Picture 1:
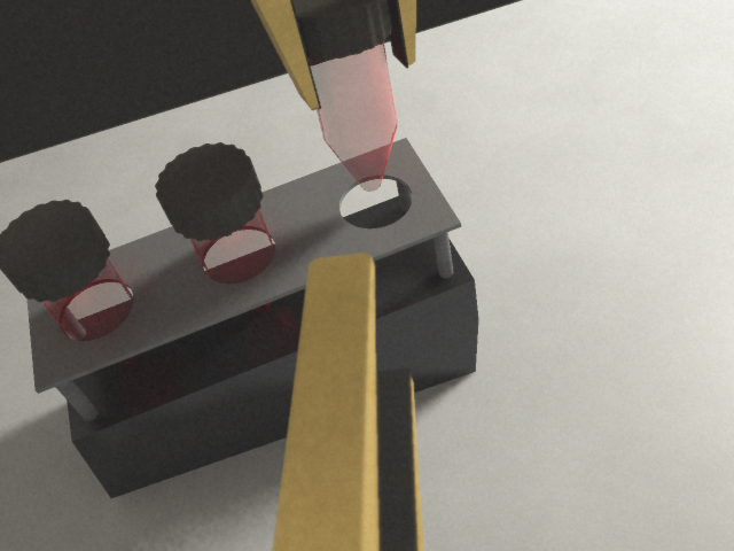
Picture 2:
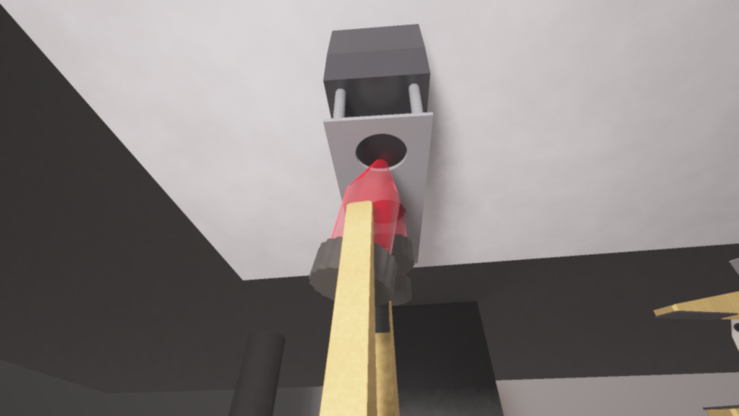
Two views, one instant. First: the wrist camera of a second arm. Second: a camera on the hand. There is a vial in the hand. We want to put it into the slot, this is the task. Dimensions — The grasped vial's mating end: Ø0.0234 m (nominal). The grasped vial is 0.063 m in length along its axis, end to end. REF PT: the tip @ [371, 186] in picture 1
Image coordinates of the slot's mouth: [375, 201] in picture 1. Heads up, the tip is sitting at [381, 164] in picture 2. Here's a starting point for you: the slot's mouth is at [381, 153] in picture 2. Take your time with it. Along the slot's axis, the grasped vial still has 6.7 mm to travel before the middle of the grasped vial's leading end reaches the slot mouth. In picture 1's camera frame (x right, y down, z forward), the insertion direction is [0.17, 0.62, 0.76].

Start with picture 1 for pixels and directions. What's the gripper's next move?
Tilt the vial's rear end 11.5 degrees to the near side, pivoting on its tip. Then slide it straight in.
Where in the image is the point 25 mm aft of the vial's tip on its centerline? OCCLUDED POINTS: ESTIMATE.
[357, 117]
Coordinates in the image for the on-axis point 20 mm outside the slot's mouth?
[365, 156]
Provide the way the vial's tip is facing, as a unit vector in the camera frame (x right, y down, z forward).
[0.17, 0.77, 0.62]
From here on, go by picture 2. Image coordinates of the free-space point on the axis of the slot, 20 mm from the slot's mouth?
[382, 186]
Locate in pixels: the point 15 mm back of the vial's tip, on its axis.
[375, 187]
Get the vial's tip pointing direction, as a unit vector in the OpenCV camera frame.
[0.19, -0.77, 0.61]
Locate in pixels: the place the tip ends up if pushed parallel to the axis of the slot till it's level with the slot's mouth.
[380, 153]
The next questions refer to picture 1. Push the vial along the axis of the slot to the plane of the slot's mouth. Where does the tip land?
[374, 200]
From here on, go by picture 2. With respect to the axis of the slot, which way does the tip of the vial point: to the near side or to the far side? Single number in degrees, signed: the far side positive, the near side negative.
3.4
